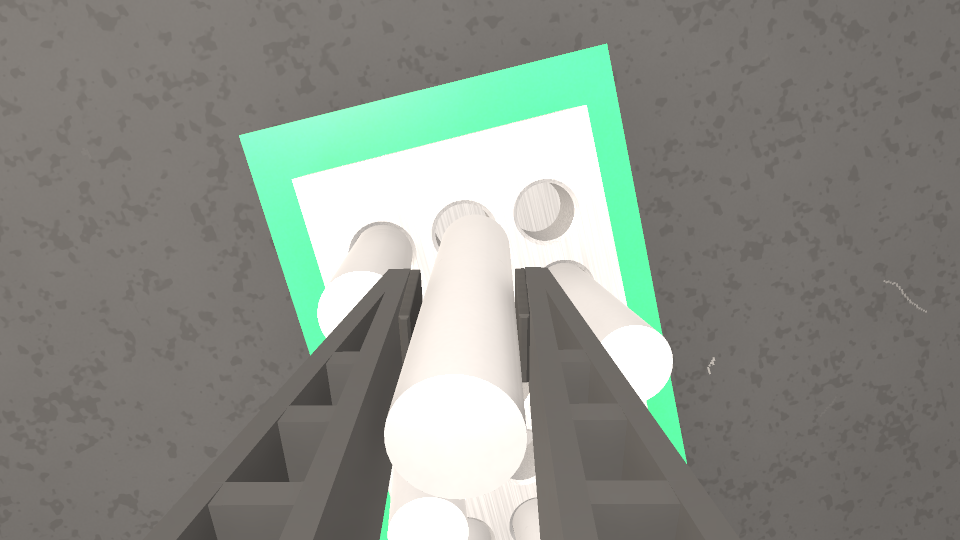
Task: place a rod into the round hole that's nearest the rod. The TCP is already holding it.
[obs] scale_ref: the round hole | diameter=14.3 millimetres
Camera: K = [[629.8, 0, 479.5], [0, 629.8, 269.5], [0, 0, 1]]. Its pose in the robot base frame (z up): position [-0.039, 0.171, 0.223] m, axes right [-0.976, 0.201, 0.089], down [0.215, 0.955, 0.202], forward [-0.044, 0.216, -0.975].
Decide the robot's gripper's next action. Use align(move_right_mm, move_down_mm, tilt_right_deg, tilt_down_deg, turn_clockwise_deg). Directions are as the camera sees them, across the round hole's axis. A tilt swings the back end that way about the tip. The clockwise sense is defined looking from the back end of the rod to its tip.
align(-0.5, 0.6, 6, -6, 0)
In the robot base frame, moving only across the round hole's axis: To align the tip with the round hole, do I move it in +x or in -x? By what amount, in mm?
1 mm +x
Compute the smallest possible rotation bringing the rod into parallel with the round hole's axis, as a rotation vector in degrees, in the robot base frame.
[4, -7, 0]
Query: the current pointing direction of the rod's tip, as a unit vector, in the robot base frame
[-0.13, -0.08, -0.99]
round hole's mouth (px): [465, 233]
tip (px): [475, 248]
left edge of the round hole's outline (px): [435, 233]
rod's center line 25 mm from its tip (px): [470, 288]
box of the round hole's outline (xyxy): [435, 204, 494, 262]
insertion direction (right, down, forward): [-0.09, -0.20, 0.98]
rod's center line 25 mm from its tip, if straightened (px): [487, 273]
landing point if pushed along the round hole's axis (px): [466, 231]
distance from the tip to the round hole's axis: 1 mm
